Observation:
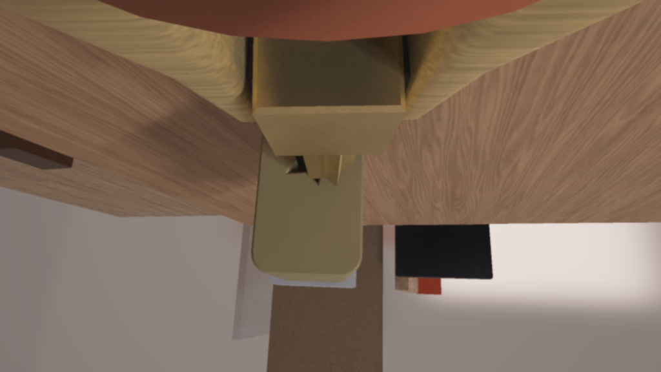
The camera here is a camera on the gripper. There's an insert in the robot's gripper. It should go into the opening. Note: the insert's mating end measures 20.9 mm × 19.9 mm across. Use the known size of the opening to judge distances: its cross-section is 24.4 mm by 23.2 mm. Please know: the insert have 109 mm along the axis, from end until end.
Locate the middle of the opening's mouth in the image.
[310, 157]
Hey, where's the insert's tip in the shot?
[329, 165]
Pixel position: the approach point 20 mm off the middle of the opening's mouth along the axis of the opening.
[308, 142]
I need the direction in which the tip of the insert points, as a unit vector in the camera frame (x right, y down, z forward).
[0.00, 0.16, 0.99]
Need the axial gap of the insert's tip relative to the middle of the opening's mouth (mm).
7
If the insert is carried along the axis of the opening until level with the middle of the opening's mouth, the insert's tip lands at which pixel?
[329, 170]
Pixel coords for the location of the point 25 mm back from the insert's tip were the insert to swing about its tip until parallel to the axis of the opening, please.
[328, 145]
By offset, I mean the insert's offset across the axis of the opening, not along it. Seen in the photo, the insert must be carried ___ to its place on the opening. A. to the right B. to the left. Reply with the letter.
B
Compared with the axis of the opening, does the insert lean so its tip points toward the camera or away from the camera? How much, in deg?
6 deg away
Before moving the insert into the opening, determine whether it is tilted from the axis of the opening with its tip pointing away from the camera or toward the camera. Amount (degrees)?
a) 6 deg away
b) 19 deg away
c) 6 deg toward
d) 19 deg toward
a
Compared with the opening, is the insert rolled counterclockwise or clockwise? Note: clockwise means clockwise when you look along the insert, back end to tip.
counterclockwise
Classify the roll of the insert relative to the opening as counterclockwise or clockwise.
counterclockwise
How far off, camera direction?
7 mm too close to the camera.
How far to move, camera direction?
7 mm away from the camera.
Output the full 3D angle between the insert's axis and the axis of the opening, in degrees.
6
